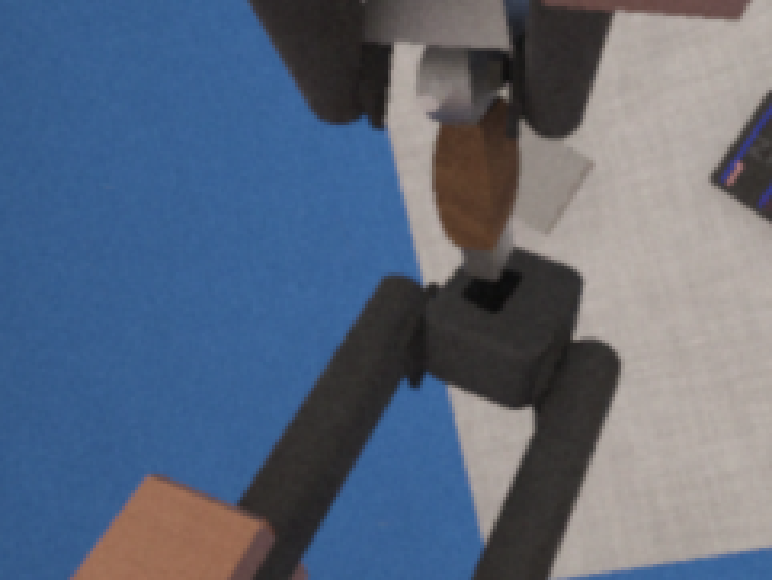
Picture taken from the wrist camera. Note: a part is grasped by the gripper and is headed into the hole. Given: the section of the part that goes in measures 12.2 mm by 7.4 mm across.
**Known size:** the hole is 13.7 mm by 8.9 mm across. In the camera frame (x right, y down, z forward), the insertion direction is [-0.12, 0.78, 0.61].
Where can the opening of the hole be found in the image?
(492, 286)
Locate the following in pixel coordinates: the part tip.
(488, 261)
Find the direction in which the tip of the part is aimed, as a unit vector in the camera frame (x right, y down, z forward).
[0.02, 0.83, 0.55]
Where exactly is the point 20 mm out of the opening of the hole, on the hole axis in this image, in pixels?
(498, 207)
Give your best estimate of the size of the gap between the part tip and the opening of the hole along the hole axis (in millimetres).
3.3
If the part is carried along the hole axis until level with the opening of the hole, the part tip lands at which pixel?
(487, 273)
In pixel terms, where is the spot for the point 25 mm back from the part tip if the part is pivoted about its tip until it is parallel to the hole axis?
(495, 157)
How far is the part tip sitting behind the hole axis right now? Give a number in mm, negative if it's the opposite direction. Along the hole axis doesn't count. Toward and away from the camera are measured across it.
3.8
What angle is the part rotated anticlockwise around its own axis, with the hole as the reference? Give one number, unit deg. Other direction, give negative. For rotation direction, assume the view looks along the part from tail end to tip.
10
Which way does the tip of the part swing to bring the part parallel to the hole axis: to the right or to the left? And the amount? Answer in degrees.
8° left
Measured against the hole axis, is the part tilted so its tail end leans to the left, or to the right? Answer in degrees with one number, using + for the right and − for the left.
-8
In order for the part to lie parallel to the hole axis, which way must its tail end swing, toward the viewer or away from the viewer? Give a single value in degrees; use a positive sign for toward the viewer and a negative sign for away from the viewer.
5
